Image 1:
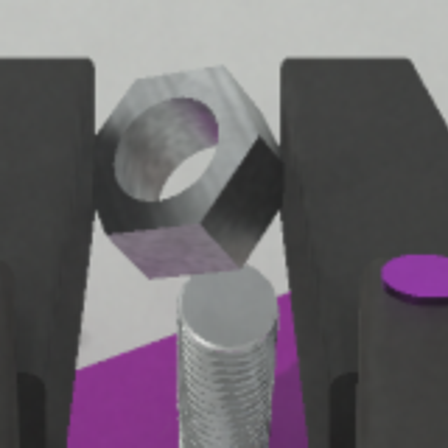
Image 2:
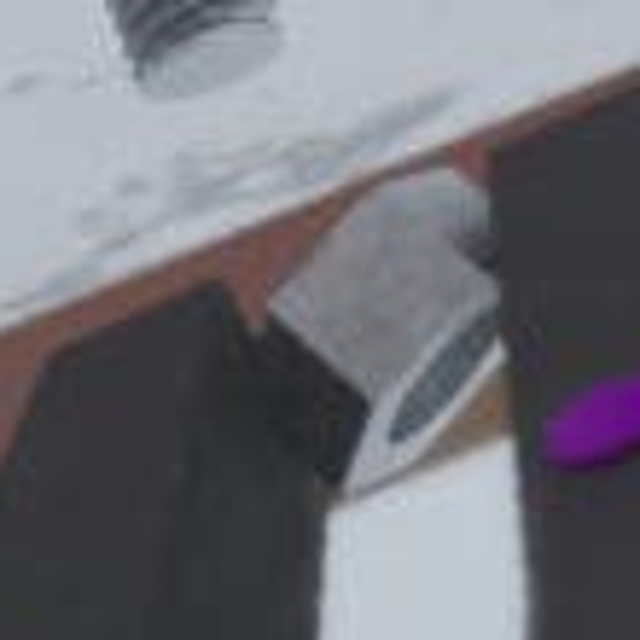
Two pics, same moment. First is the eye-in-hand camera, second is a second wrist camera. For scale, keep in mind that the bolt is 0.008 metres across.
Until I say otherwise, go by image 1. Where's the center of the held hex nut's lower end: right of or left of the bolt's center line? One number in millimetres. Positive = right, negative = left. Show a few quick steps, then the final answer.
Leading end at (208, 196), bolt at (228, 303)
Gap along the axis ≈ 11.5 mm
Pushed straight on, it lands at (207, 280)
Its miss has a component of 21.5 px left
Scale that way ≈ 12.88 px/mm
Offset = 21.5 / 12.88 = 1.7 mm
So: -1.7

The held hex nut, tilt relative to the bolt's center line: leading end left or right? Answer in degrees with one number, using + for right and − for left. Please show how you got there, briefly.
Leading end at (208, 196)
10 mm back along its center line: (144, 124)
If it were straight, that would be at (209, 114)
The difference has a component of 64.9 px left
At about 14.34 px/mm, that's 64.9 / 14.34 = 4.5 mm
Its back end leans asin(4.5 / 10) = 27° that way, so its leading end points right
So: 27

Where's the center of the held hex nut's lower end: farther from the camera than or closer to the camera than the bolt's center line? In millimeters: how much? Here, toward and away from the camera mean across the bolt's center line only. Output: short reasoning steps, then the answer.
Image 1: leading end at (208, 196), bolt at (228, 303)
Image 2: leading end at (341, 279), bolt at (215, 66)
Let g be the gap along the axis, d the offset away from image 1's camera, and s the offset to the right in image 1
s ≈ -1.7 mm
In image 1 it looks 7.5 mm out along the axis: 0.5 g + 0.87 d + 0.01 s = 7.5
In image 2 it looks 11.5 mm out along the axis: 0.95 g + 0.31 d + 0.05 s = 11.5
Solving: g = 11.5 mm, d = 2.0 mm
So: Farther, 2.0 mm
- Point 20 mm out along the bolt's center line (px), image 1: (232, 151)
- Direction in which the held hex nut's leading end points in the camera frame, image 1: [0.45, 0.65, 0.61]
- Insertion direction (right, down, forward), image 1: [0.00, 0.74, 0.68]
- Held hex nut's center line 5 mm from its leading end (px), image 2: (419, 348)
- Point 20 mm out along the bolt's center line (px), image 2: (365, 461)
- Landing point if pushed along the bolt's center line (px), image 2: (256, 61)
